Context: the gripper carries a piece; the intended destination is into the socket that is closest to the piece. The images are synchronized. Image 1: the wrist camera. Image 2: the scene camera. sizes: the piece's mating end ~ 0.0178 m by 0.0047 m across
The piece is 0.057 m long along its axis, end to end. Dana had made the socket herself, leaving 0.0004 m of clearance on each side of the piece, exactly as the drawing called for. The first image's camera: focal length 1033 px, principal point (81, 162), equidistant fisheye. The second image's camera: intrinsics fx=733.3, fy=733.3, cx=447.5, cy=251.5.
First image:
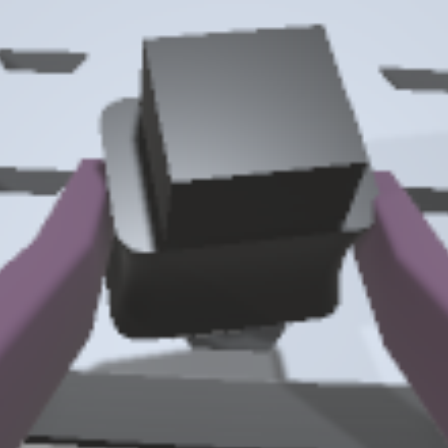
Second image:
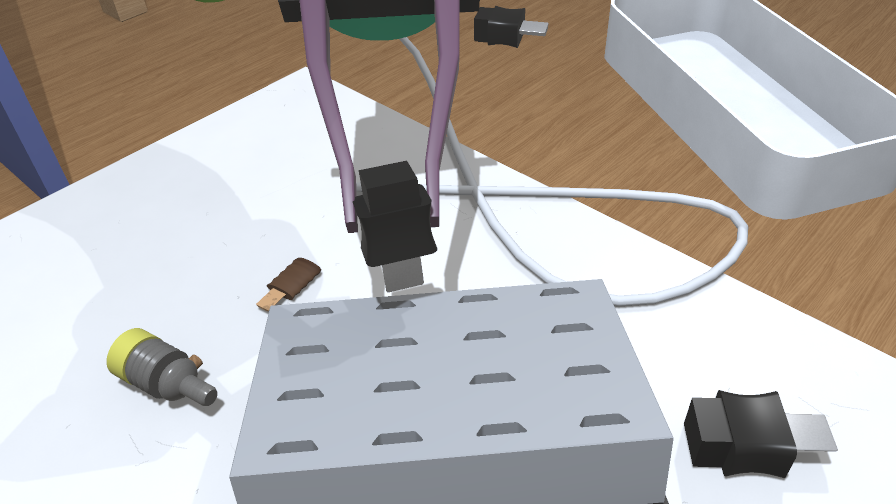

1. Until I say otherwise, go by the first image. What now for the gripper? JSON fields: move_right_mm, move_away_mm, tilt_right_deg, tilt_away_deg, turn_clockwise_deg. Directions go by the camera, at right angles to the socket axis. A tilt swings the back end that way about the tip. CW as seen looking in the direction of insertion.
{"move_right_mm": 4.5, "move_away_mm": 2.5, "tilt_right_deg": -2, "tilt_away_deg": 0, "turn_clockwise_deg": 12}

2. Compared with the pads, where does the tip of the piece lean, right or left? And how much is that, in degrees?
3.2 degrees left
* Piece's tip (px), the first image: (204, 322)
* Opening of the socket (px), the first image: (230, 334)
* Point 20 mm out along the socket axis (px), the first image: (240, 278)
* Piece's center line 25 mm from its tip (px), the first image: (222, 242)
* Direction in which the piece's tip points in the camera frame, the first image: [0.01, 0.56, 0.83]
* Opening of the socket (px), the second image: (395, 304)
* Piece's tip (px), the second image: (404, 286)
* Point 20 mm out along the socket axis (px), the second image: (392, 268)
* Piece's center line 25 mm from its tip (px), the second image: (397, 239)
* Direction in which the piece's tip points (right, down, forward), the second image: [0.10, 0.85, 0.52]
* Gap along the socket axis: 8.6 mm
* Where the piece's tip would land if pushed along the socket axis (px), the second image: (406, 301)
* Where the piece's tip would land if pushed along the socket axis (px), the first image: (201, 344)

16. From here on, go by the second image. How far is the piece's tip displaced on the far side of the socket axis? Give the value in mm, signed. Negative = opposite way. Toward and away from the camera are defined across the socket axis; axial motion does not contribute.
1.8

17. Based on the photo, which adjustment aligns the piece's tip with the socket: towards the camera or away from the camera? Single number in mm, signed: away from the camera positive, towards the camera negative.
-1.8
